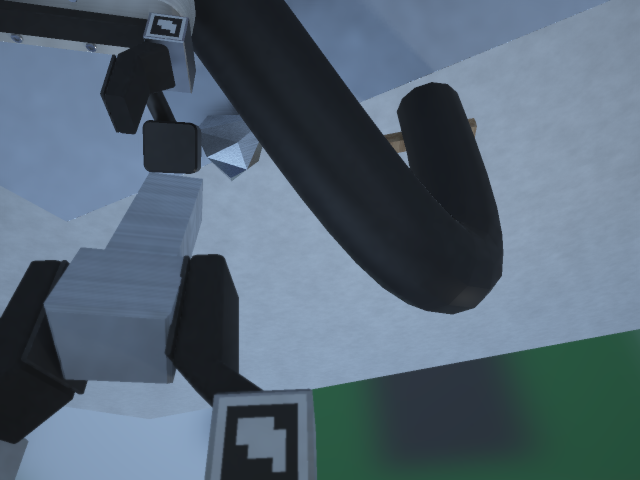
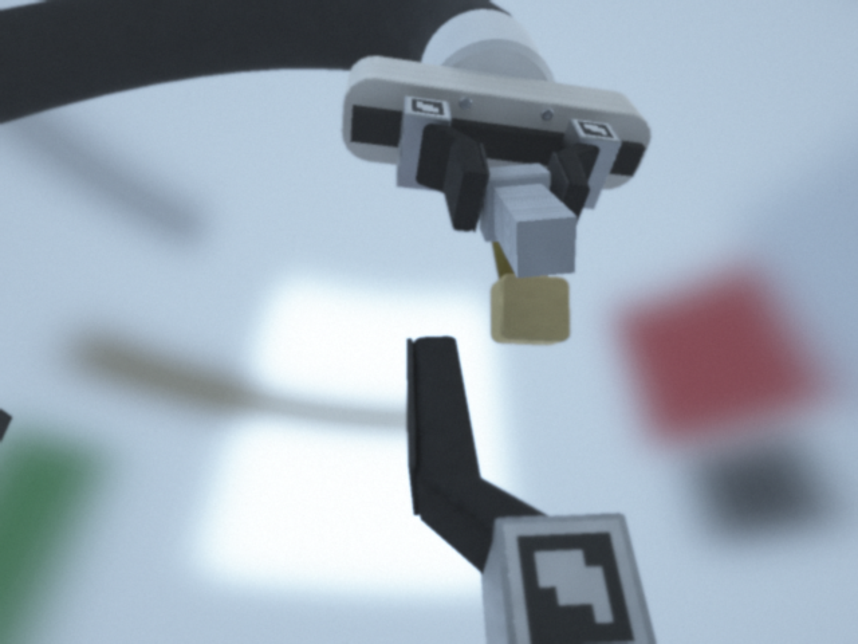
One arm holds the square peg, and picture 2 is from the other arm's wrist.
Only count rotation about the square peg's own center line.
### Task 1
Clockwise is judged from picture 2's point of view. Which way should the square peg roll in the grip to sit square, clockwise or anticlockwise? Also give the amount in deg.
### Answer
11.9° clockwise
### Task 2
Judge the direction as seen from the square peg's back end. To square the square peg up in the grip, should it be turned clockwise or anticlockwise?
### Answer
Anticlockwise
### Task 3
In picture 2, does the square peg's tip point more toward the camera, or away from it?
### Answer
Toward
